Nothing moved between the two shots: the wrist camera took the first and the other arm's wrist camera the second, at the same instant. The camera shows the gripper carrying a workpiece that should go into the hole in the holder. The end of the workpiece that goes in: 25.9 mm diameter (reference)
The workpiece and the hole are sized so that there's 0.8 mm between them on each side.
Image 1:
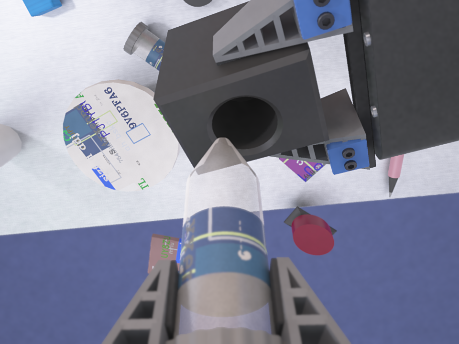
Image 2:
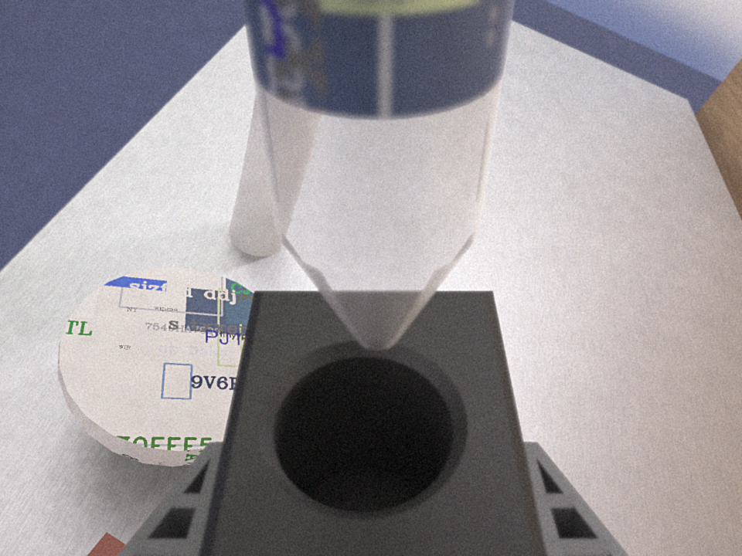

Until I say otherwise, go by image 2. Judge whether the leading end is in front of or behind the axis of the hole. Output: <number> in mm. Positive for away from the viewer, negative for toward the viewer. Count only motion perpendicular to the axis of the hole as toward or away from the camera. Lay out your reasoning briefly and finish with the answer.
Image 2: leading end at [377, 334], hole at [363, 418]
Image 1: leading end at [222, 143], hole at [245, 127]
Let g be the gap along the axis, d the offset away from image 2's camera, and s the offset to the right in image 2
s ≈ 2.3 mm
In image 2 it looks 12.5 mm out along the axis: 0.56 g + 0.83 d - 0.02 s = 12.5
In image 1 it looks -9.5 mm across the axis (right is positive): -0.97 d - 0.26 s = -9.5
Solving: g = 8.8 mm, d = 9.2 mm
So: 9.2
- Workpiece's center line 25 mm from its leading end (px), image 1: [223, 190]
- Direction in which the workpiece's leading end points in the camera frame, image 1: [-0.03, -0.70, 0.71]
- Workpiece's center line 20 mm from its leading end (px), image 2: [377, 231]
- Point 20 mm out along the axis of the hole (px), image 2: [361, 329]
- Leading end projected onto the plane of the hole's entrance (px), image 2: [377, 370]
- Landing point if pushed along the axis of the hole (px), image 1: [222, 129]
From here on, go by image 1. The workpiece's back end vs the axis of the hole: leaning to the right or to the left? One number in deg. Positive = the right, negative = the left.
0
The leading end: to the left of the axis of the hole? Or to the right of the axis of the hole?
Left
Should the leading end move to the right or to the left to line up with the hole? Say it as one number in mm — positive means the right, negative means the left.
9.5
